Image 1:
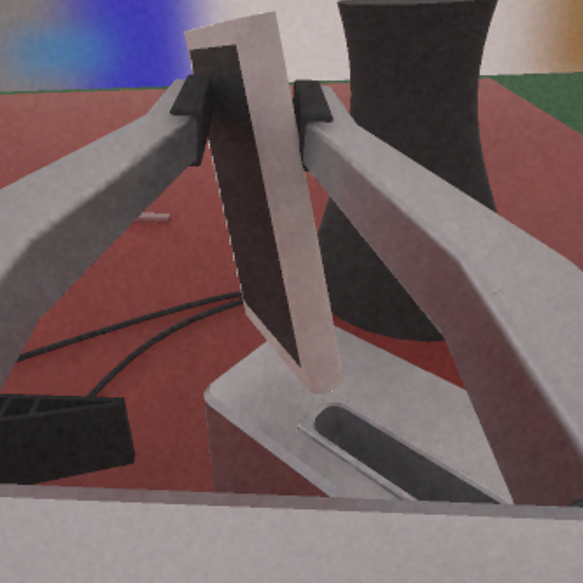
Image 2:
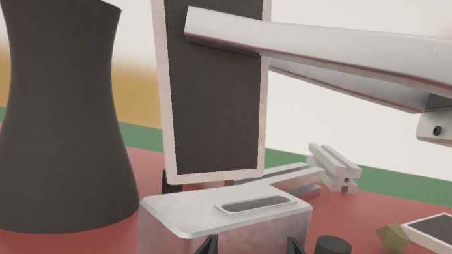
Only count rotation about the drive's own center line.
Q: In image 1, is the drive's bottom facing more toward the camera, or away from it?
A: Away
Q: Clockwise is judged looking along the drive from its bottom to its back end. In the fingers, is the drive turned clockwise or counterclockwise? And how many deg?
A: 22° clockwise
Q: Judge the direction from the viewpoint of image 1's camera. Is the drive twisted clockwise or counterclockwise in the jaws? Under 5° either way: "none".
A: Counterclockwise
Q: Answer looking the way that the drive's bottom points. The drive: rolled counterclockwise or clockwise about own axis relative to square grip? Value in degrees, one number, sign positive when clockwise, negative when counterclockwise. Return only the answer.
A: -22
